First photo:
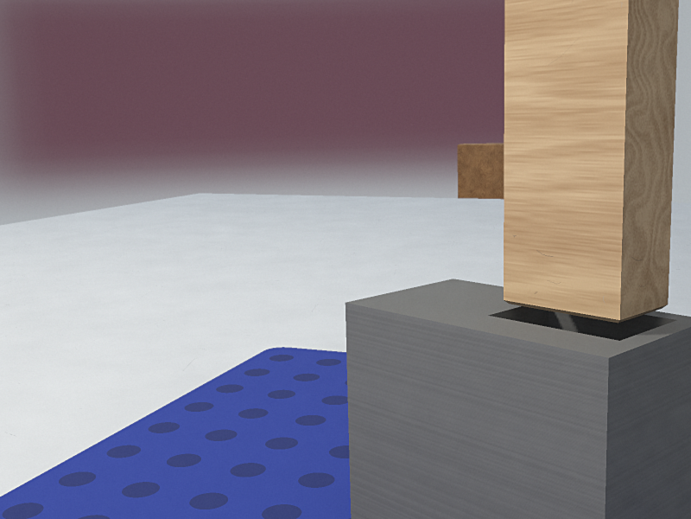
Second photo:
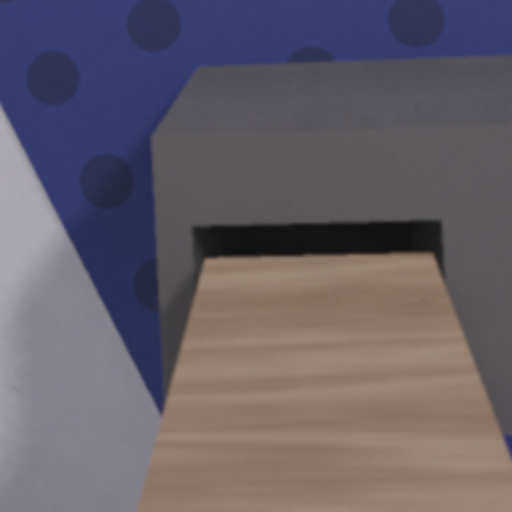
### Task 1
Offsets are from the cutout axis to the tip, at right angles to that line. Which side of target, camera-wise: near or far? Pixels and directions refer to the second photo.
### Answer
Far.
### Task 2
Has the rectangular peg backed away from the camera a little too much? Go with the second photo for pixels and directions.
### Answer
Yes
